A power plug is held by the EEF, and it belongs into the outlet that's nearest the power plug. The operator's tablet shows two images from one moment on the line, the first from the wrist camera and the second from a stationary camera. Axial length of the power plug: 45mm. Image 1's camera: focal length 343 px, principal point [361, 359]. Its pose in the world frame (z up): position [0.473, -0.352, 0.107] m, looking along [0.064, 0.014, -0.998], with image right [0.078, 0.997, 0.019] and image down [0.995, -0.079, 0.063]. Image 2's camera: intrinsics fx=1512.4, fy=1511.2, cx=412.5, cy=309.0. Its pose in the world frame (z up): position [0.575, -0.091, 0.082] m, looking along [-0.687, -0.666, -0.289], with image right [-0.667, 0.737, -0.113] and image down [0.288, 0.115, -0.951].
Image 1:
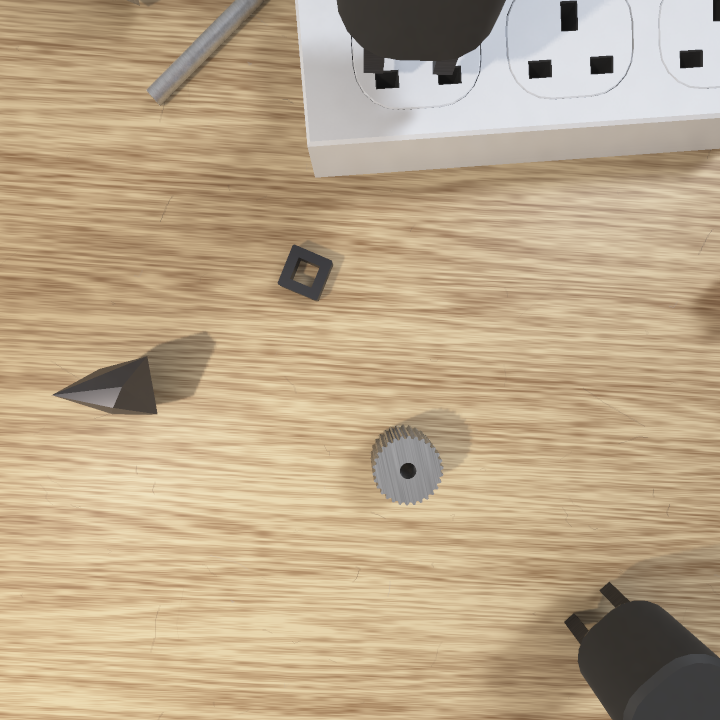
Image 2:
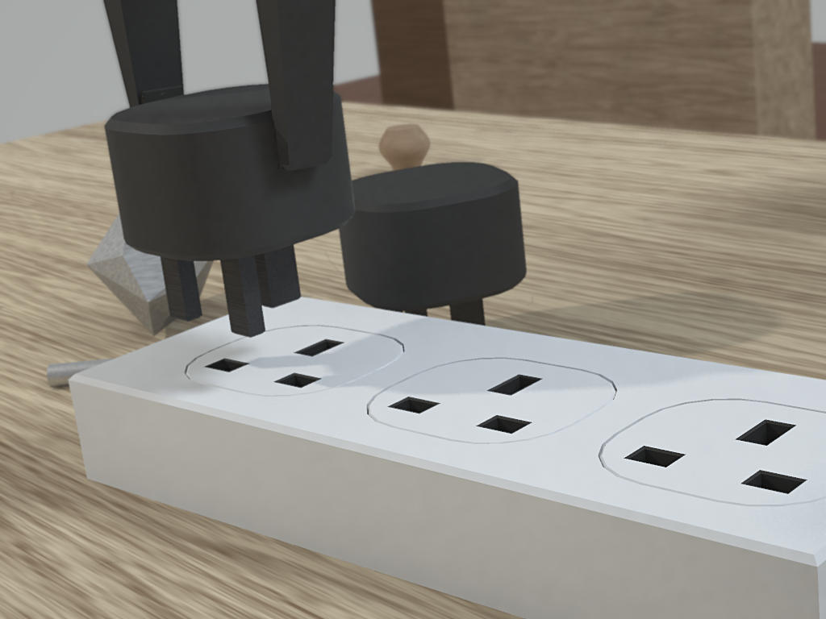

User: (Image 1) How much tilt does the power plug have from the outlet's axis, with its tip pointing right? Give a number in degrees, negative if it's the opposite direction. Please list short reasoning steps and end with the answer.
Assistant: Tip at [408, 37]
10 mm back along its center line: [413, 6]
If it were straight, that would be at [413, 6]
The difference has a component of 0.0 px right
At about 3.48 px/mm, that's 0.0 / 3.48 = 0.0 mm
Its top leans asin(0.0 / 10) = 0° that way
Answer: 0

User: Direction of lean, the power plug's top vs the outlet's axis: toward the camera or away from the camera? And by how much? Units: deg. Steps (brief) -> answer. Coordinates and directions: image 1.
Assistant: If it were straight, the power plug would be seen about 40° from end-on
It's seen about 40° from end-on
Its top leans 40 - 40 = 0°
Answer: 0°

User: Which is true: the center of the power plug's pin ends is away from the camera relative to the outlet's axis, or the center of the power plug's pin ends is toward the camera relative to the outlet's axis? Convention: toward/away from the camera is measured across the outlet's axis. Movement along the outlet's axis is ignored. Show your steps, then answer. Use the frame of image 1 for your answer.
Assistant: Image 1: tip at [408, 37], outlet at [416, 48]
Image 2: tip at [253, 312], outlet at [294, 358]
Let g be the gap along the axis, d the offset away from image 1's camera, and s the offset to the right in image 1
s ≈ -3.5 mm
In image 1 it looks 2.2 mm out along the axis: 0.63 g + 0.77 d + 0.01 s = 2.2
In image 2 it looks 10.7 mm out along the axis: 0.95 g + 0.13 d - 0.28 s = 10.7
Solving: g = 11.1 mm, d = -6.2 mm
Answer: Toward

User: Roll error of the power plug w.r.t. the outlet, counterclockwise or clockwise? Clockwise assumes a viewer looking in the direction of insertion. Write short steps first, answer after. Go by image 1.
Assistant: Across its tip, its midline runs from [363, 36] to [452, 38]
Matched to the outlet, that would run from [363, 40] to [452, 34]
So it's rolled about 5° clockwise
Answer: Clockwise
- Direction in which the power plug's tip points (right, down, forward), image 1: [-0.02, -0.06, 1.00]
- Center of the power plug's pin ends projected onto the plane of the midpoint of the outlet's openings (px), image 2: [260, 362]
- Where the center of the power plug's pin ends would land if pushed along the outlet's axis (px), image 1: [403, 65]
